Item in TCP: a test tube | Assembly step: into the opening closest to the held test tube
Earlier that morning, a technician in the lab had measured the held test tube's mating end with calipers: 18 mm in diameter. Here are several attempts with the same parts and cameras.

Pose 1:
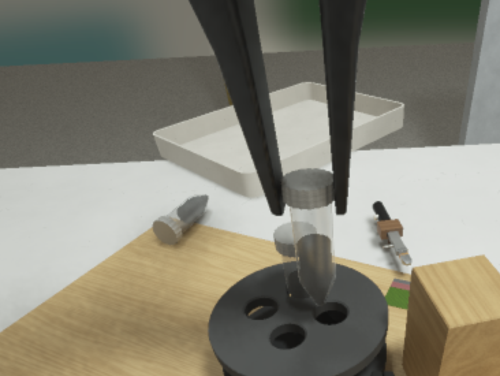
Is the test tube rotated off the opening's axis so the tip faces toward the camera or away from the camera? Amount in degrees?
Toward, 2 deg

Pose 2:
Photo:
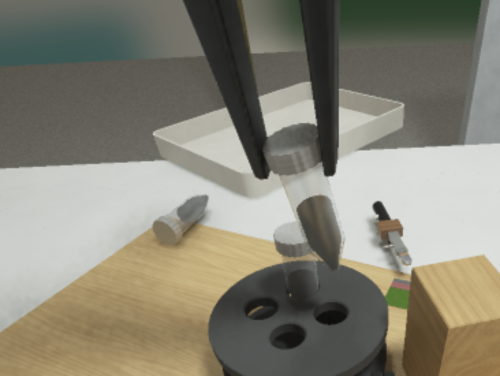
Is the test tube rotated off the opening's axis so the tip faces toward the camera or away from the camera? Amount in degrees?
Away, 5 deg

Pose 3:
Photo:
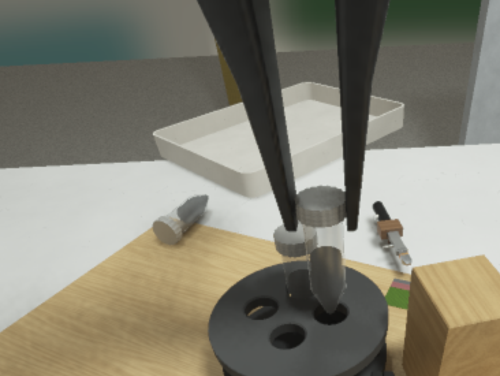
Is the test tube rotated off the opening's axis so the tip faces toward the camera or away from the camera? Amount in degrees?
0 deg

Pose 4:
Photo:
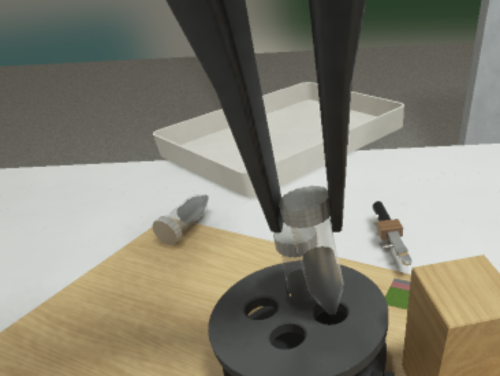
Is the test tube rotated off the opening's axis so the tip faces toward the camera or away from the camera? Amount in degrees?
Toward, 2 deg

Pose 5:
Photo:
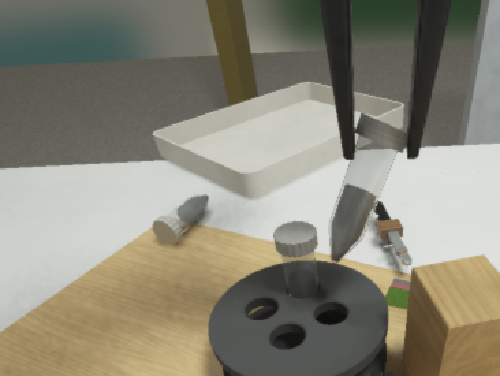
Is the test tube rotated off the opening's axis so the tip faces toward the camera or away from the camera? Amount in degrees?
Toward, 14 deg

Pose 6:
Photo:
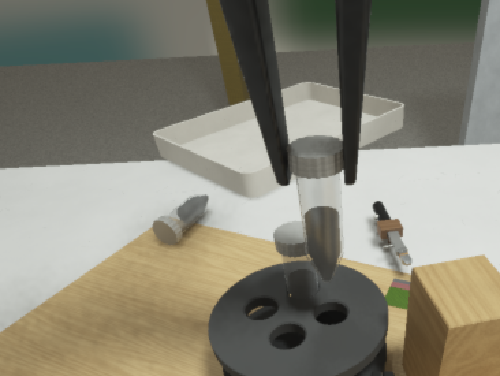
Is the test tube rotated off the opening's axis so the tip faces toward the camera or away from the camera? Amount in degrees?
0 deg

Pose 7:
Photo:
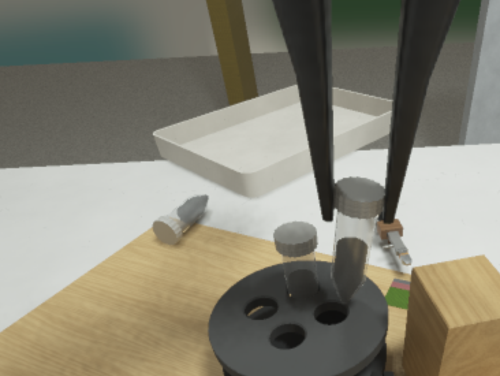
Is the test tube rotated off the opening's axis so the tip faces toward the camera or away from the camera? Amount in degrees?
Away, 1 deg

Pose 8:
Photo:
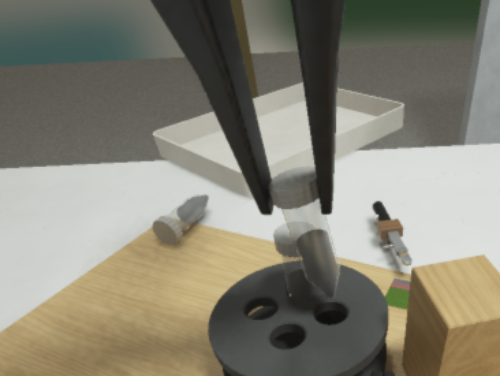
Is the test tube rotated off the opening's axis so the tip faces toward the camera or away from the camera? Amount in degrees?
Toward, 2 deg
